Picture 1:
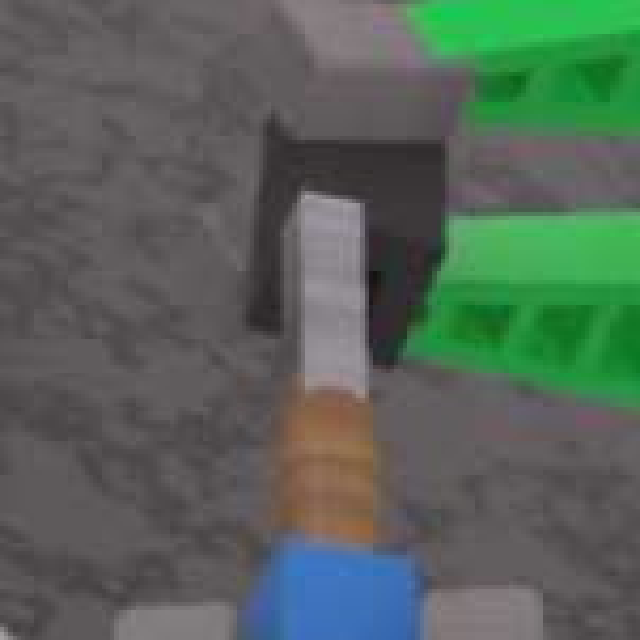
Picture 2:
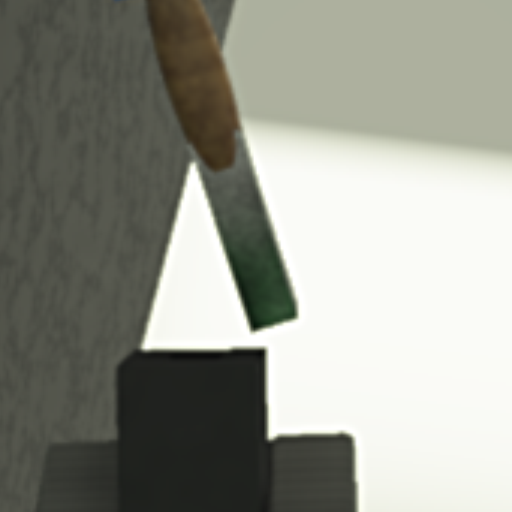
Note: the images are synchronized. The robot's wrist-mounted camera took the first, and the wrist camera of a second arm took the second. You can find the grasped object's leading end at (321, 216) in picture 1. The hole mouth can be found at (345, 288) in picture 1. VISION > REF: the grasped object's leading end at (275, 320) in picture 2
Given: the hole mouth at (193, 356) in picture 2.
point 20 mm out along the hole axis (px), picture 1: (338, 452)
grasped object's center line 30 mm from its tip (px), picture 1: (327, 571)
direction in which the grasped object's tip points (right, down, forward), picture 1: [-0.07, -0.76, 0.64]
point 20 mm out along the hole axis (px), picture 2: (188, 120)
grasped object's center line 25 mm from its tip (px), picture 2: (186, 47)
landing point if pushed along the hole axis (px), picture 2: (276, 348)
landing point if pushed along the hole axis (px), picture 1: (322, 198)
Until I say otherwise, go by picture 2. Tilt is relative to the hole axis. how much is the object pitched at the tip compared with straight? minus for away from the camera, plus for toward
-7°
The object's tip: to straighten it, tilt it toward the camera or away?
Toward, by 7°.
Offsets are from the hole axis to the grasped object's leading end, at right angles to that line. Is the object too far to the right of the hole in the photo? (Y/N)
Y
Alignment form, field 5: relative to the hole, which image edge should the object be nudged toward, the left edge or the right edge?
Left edge
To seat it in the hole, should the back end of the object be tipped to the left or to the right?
right
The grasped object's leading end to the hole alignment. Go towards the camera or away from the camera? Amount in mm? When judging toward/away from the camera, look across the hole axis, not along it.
towards, 4 mm
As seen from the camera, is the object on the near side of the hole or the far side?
far
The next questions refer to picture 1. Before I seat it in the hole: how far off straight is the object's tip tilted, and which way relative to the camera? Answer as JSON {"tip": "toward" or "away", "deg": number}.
{"tip": "toward", "deg": 18}
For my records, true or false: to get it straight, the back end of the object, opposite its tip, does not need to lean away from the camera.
True
